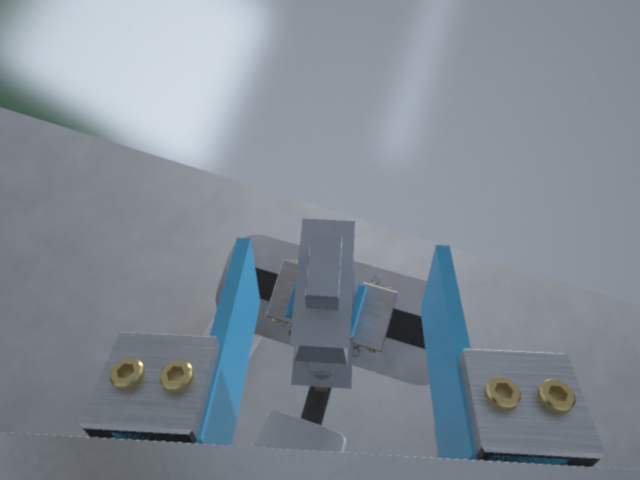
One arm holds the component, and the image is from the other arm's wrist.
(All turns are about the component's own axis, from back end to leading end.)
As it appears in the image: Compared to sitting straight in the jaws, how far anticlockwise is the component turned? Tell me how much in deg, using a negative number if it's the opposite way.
14

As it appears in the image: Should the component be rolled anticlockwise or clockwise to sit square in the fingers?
Clockwise

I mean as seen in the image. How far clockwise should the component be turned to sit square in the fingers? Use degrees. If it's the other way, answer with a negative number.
14
